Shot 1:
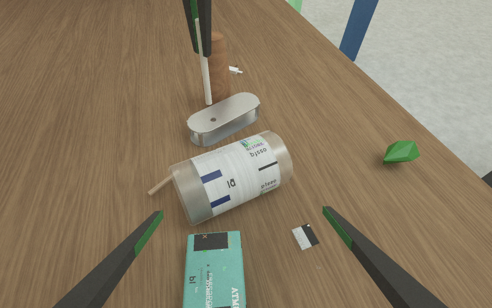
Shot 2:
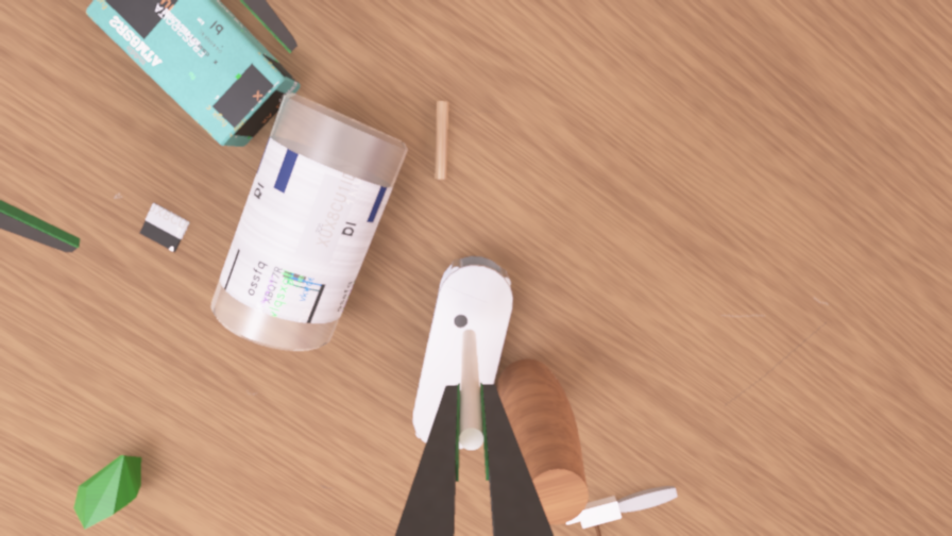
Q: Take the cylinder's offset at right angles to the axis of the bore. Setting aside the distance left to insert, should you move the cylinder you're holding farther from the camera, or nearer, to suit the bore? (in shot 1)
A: Nearer
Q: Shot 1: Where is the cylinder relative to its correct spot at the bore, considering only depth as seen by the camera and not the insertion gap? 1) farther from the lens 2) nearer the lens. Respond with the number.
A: 1
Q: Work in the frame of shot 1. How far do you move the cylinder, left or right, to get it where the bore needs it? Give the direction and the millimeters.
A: 2.3 mm right
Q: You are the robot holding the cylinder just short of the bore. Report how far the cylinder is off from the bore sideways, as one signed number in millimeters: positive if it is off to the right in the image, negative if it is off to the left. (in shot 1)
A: -2.3 mm
